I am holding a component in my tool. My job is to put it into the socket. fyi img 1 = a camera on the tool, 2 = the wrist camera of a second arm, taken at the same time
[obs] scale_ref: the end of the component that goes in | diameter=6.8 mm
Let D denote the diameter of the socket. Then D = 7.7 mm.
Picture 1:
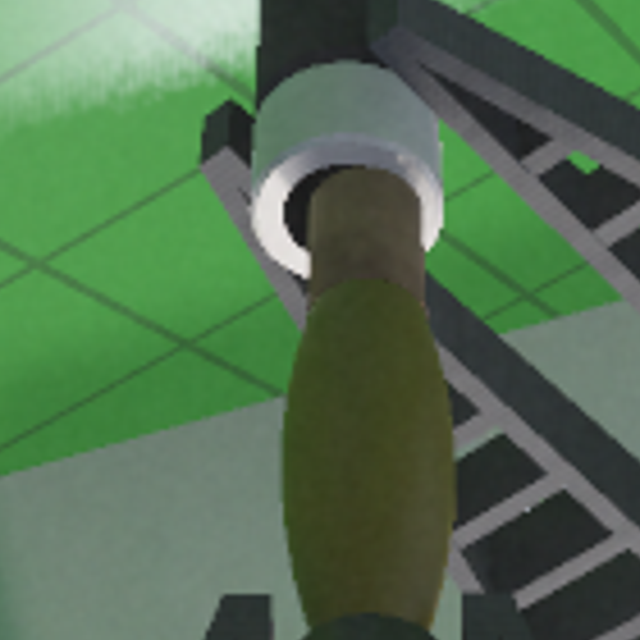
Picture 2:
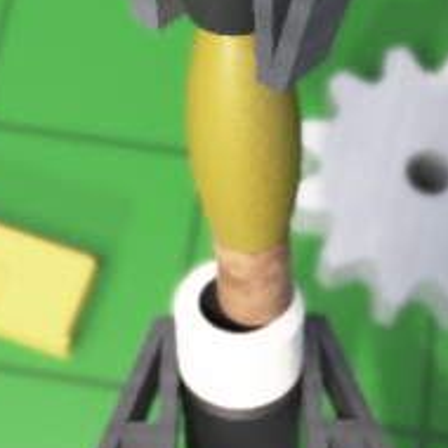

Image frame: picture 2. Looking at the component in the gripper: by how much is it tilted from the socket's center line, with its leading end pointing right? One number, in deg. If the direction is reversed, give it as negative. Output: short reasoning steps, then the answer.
Leading end at [256, 297]
30 mm back along its center line: [238, 39]
If it were straight, that would be at [254, 29]
The difference has a component of 15.6 px left
At about 13.18 px/mm, that's 15.6 / 13.18 = 1.2 mm
Its tail end leans asin(1.2 / 30) = 2° that way, so its leading end points right
Answer: 2
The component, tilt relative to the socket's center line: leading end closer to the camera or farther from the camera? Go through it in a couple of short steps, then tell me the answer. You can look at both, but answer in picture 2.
If it were straight, the component would be seen about 42° from end-on
It's seen about 40° from end-on
Its tail end leans 42 - 40 = 2° closer to the camera, so its leading end points farther from the camera
Answer: Farther
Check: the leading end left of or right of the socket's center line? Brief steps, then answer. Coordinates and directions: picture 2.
Leading end at [256, 297], socket at [239, 301]
Gap along the axis ≈ 0.5 mm
Pushed straight in, it lands at [256, 301]
Its miss has a component of 16.5 px right
Scale that way ≈ 11.04 px/mm
Offset = 16.5 / 11.04 = 1.5 mm
Answer: Right
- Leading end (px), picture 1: [365, 207]
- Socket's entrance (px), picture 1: [346, 214]
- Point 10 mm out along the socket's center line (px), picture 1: [347, 325]
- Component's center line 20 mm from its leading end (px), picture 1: [367, 458]
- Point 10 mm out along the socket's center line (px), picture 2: [238, 222]
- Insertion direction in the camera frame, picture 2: [0.03, 0.80, 0.60]
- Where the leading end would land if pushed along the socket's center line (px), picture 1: [365, 201]
